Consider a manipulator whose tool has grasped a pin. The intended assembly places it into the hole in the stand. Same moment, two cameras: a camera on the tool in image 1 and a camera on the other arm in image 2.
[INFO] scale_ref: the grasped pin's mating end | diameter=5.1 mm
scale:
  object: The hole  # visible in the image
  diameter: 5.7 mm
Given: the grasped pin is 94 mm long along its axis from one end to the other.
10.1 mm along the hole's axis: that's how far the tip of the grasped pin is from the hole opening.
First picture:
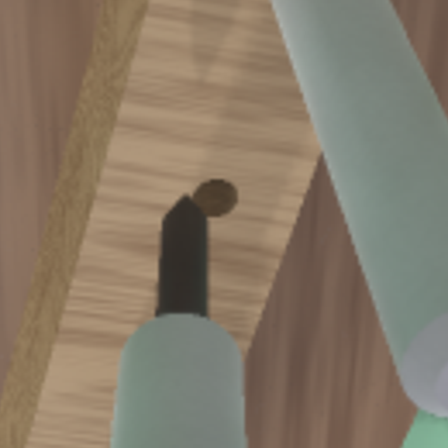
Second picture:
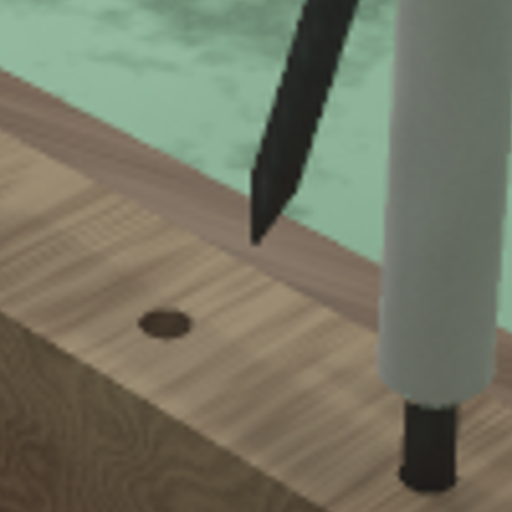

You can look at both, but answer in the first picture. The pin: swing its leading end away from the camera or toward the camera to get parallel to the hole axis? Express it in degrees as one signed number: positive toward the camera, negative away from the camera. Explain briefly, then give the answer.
If it were straight, the pin would be seen about 36° from end-on
It's seen about 24° from end-on
Its tail end leans 36 - 24 = 12° toward the camera, so its leading end points away from the camera
Answer: 12

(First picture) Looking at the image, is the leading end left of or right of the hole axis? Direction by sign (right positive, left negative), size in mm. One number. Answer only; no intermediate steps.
-3.3

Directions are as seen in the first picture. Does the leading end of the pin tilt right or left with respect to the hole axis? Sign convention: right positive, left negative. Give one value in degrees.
5

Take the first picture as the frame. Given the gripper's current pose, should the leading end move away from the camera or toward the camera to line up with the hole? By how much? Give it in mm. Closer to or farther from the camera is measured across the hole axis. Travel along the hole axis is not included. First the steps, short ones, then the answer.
The first picture: leading end at [186, 196], hole at [215, 198]
The second picture: leading end at [255, 242], hole at [165, 323]
Let g be the gap along the axis, d the offset away from the first picture's camera, and s the offset to the right in the first picture
s ≈ -3.3 mm
In the first picture it looks -0.9 mm out along the axis: 0.6 g + 0.8 d + 0.01 s = -0.9
In the second picture it looks 9.1 mm across the axis (right is positive): -0.94 d - 0.35 s = 9.1
Solving: g = 9.8 mm, d = -8.5 mm
Answer: Away, 8.5 mm
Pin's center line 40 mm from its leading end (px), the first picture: [180, 388]
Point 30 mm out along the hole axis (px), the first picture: [252, 367]
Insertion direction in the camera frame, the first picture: [-0.12, -0.55, 0.83]
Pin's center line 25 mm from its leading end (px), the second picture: [321, 34]
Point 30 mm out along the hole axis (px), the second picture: [167, 73]
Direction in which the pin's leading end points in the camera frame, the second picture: [-0.24, 0.87, 0.44]
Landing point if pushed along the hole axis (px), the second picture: [252, 324]
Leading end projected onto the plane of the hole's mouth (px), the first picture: [176, 146]
